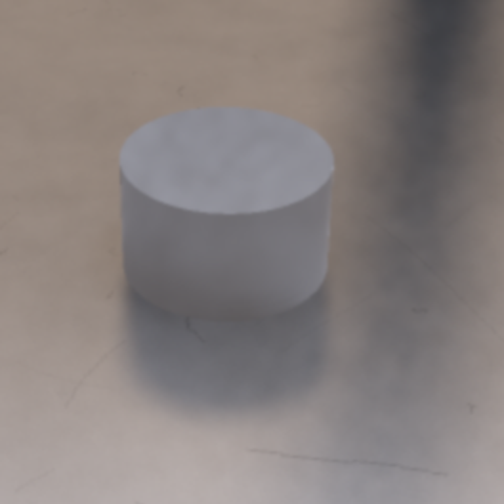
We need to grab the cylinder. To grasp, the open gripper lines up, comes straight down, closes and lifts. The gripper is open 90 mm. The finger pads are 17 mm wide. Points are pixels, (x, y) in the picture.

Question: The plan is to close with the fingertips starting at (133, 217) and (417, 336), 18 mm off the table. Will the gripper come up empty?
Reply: Yes.
